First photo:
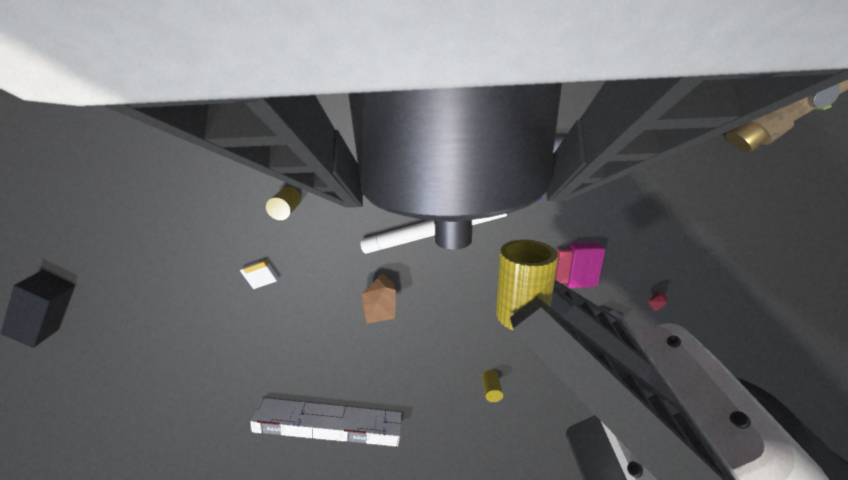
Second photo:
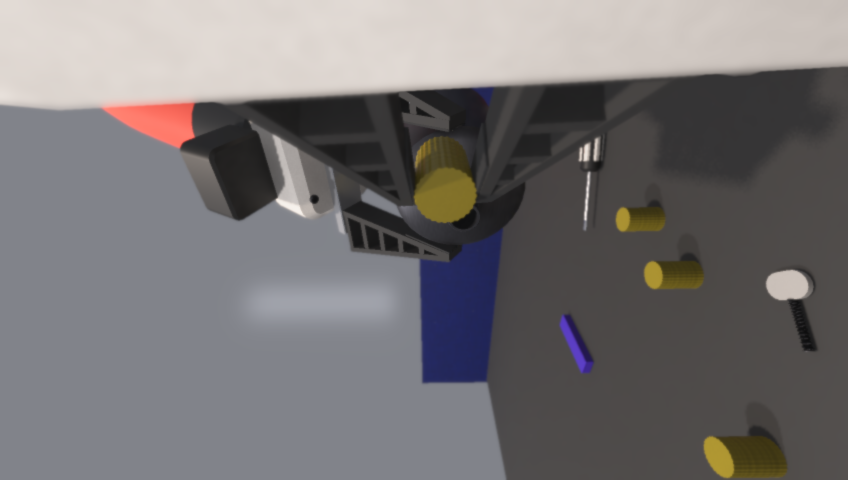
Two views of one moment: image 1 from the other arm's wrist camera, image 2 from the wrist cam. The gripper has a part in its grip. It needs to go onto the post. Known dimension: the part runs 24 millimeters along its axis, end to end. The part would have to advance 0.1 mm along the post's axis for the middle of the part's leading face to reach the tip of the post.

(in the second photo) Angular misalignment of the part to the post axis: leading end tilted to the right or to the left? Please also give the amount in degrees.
0.0 degrees
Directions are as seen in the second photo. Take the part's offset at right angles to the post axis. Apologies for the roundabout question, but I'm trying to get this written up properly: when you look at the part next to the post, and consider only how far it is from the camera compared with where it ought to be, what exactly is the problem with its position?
It's too close to the camera
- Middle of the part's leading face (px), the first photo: (528, 251)
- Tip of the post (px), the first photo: (453, 241)
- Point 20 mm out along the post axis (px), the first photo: (453, 291)
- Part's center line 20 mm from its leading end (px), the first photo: (522, 305)
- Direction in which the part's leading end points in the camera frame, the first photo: [-0.05, -0.89, -0.45]
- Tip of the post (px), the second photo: (464, 218)
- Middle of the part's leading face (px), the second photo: (441, 161)
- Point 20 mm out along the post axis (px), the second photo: (470, 251)
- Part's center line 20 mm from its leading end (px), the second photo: (444, 189)
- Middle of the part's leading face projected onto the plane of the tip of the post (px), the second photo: (441, 161)
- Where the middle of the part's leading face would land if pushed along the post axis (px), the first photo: (528, 251)
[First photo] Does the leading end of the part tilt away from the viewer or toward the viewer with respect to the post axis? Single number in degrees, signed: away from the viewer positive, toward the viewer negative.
0.0
